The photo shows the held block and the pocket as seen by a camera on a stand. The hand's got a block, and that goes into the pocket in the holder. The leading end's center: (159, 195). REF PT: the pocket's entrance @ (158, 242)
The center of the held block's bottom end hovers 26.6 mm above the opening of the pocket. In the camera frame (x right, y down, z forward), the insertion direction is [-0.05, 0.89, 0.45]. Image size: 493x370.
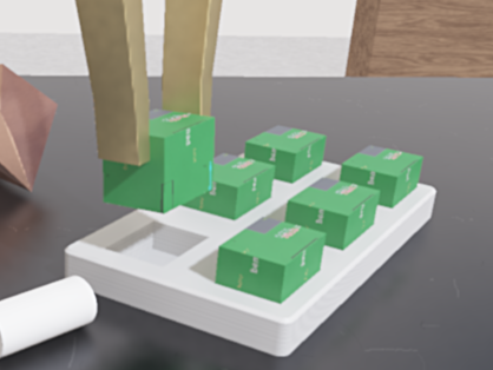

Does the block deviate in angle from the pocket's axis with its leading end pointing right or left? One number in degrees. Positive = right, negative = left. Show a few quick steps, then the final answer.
Leading end at (159, 195)
30 mm back along its center line: (159, 126)
If it were straight, that would be at (163, 127)
The difference has a component of 4.0 px left
At about 2.4 px/mm, that's 4.0 / 2.4 = 1.7 mm
Its rear end leans asin(1.7 / 30) = 3° that way, so its leading end points right
Final answer: +3
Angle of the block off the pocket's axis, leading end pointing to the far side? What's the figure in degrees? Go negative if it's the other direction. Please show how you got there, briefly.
Leading end at (159, 195)
30 mm back along its center line: (159, 126)
If it were straight, that would be at (163, 127)
The difference has a component of 1.1 px to the far side
At about 0.7 px/mm, that's 1.1 / 0.7 = 1.6 mm
Its rear end leans asin(1.6 / 30) = 3° that way, so its leading end points to the near side
Final answer: -3
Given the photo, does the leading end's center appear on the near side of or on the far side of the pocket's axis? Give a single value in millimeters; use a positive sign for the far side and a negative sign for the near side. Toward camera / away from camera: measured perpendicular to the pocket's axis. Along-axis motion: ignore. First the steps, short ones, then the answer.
Leading end at (159, 195), pocket at (158, 242)
Gap along the axis ≈ 26.6 mm
Pushed straight in, it lands at (155, 251)
Its miss has a component of 9.0 px to the near side
Scale that way ≈ 0.91 px/mm
Offset = 9.0 / 0.91 = 9.9 mm
Final answer: -9.9
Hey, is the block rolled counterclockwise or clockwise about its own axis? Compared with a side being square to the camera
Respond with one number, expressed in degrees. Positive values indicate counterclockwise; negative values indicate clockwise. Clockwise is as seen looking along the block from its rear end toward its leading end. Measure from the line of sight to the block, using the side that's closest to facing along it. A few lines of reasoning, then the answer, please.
Across its leading end, its midline runs from (130, 189) to (189, 201)
Square to the camera, that would run from (124, 195) to (194, 195)
So it's rolled about 32° clockwise
Final answer: -32
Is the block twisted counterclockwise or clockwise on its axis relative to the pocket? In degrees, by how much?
0°
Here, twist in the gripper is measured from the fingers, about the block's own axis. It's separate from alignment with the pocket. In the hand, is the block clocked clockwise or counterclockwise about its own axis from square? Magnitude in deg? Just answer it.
0°
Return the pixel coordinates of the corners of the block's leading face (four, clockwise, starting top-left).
(103, 202), (154, 178), (212, 188), (164, 214)
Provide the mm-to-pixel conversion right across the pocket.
2.2
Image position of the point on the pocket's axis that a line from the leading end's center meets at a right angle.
(161, 187)
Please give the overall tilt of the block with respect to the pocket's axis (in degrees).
4°
